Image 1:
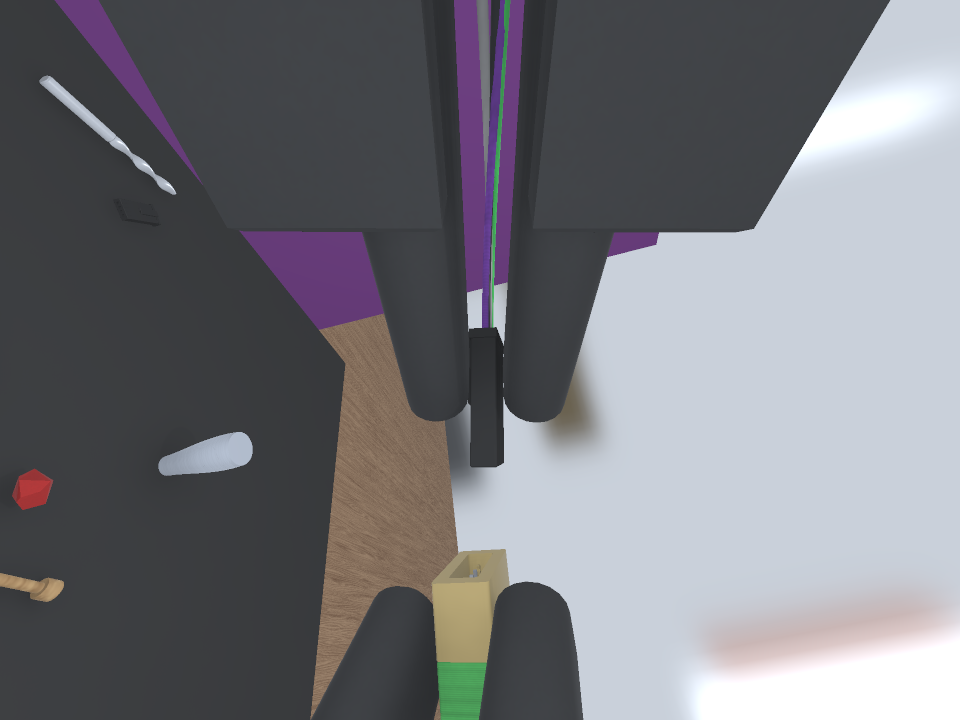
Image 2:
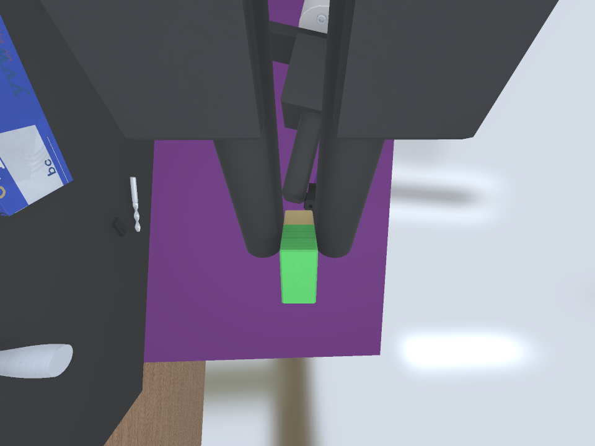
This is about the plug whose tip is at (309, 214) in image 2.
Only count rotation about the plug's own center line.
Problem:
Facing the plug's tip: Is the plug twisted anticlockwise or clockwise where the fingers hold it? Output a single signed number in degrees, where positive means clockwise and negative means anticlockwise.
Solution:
-8.5
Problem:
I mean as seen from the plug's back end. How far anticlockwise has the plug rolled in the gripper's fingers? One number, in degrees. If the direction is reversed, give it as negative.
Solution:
-8.5
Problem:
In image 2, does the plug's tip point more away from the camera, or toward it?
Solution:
Toward
